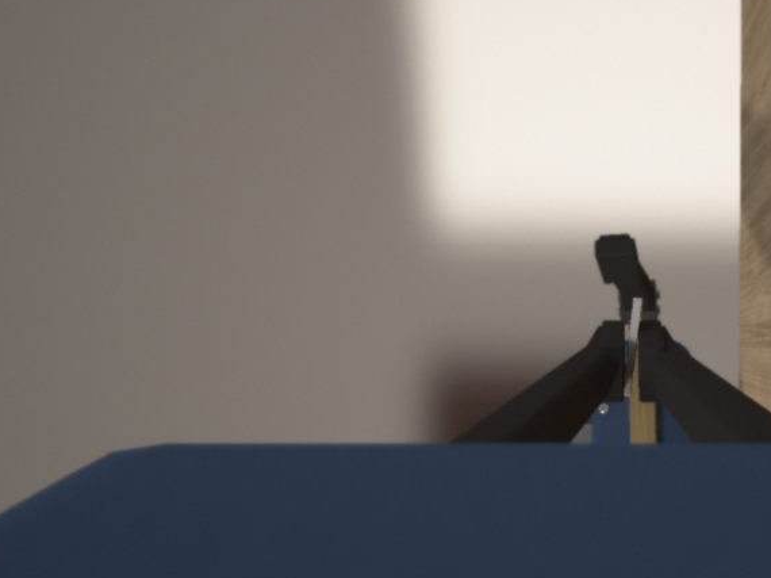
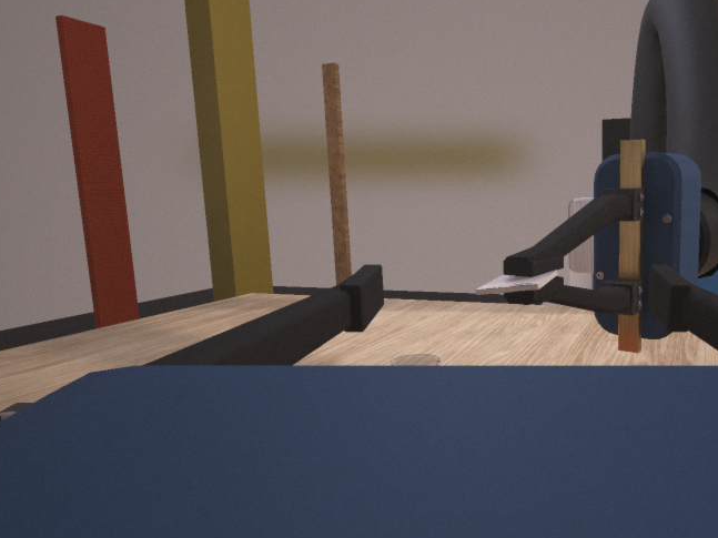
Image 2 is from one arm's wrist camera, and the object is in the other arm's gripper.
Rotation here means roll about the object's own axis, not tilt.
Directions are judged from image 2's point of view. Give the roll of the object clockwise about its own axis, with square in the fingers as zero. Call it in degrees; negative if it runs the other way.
-7
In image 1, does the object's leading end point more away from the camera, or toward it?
Away
